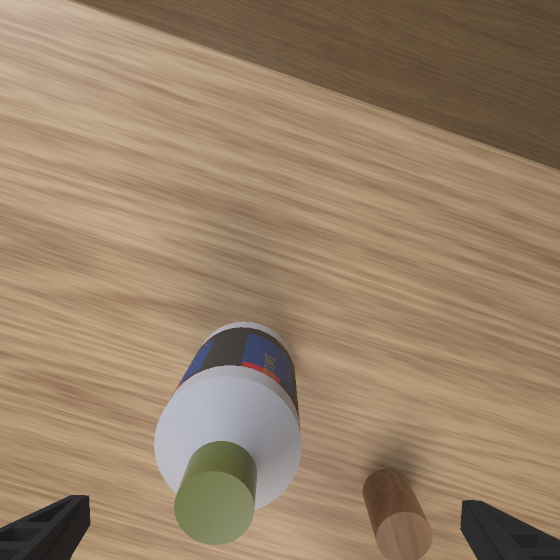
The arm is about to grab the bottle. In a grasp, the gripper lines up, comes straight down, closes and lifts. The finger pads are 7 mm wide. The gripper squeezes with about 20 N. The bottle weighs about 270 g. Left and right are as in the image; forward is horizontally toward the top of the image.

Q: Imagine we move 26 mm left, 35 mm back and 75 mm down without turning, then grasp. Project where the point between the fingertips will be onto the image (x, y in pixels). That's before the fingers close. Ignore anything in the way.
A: (210, 472)

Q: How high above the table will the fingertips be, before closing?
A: 125 mm

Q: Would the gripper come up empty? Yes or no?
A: No

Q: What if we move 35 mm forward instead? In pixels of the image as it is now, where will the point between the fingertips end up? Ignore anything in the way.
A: (275, 355)
